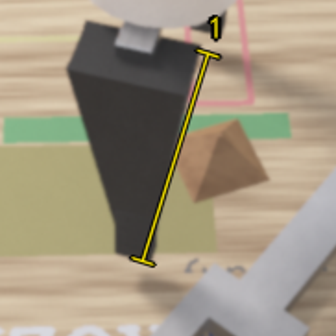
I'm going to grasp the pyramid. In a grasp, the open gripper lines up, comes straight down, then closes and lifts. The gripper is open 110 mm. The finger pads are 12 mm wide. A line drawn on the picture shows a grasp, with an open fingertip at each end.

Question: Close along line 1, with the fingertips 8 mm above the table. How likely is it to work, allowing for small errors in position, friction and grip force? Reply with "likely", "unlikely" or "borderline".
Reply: unlikely
